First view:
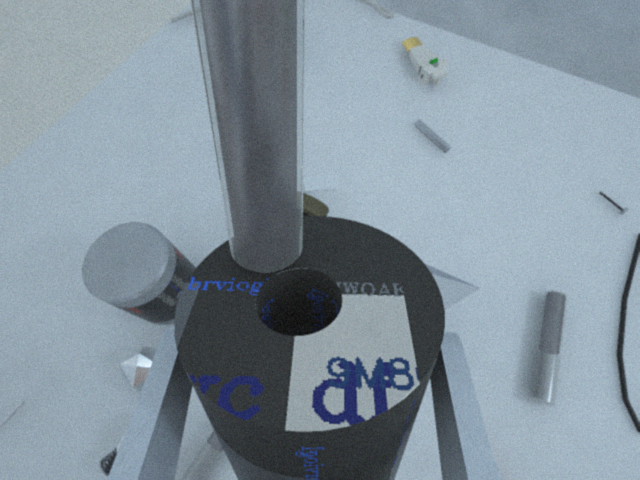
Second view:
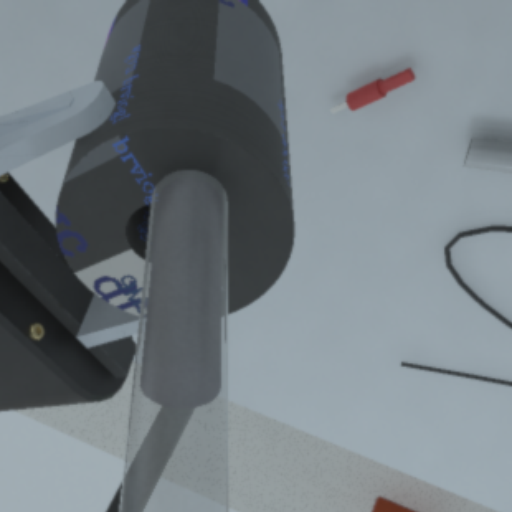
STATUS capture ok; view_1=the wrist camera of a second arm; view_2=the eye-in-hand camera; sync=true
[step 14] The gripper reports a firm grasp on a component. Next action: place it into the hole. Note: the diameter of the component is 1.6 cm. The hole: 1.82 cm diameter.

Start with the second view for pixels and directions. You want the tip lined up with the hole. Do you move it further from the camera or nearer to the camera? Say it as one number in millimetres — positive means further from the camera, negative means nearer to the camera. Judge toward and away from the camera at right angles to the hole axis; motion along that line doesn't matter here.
13.1
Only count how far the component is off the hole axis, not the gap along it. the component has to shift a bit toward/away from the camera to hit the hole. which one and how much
away, 13.1 mm
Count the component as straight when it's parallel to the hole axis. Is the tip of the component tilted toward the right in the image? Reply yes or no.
no
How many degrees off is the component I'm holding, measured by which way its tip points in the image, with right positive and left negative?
-2°
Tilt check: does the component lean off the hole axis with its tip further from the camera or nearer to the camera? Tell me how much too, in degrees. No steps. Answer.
3° nearer
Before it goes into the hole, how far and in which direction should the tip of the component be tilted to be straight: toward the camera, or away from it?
3° away from the camera
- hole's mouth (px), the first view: (299, 299)
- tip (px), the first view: (267, 249)
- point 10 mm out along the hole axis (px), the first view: (296, 265)
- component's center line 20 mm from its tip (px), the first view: (261, 172)
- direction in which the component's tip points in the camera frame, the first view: [-0.04, 0.75, 0.66]
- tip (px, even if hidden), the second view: (189, 199)
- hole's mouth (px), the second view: (164, 235)
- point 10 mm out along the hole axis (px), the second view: (160, 264)
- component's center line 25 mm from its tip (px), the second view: (185, 285)
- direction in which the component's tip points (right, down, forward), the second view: [0.04, -0.83, 0.56]
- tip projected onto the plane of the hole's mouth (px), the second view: (190, 189)
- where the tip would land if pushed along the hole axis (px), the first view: (268, 260)
